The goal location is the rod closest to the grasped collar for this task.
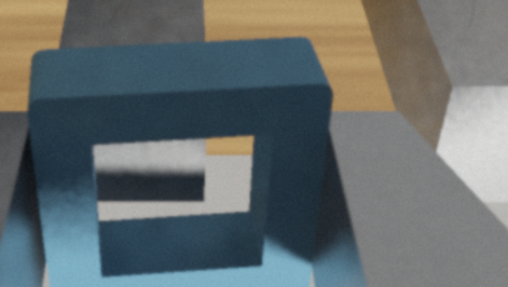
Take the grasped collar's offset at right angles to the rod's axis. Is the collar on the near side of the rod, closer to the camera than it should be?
Yes
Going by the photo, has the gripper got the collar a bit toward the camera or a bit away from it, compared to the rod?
A bit toward the camera, 1.9 mm.
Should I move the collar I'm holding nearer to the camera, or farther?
I should move it farther.
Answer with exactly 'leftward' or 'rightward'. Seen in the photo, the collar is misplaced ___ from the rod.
rightward
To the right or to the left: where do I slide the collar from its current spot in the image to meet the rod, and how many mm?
To the left, 4.4 mm
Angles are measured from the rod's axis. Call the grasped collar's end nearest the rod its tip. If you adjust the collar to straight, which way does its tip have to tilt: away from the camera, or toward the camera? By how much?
Toward the camera, 3 degrees
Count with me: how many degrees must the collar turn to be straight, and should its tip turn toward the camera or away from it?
3 degrees, toward the camera.
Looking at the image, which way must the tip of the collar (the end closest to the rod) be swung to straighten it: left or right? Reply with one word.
right
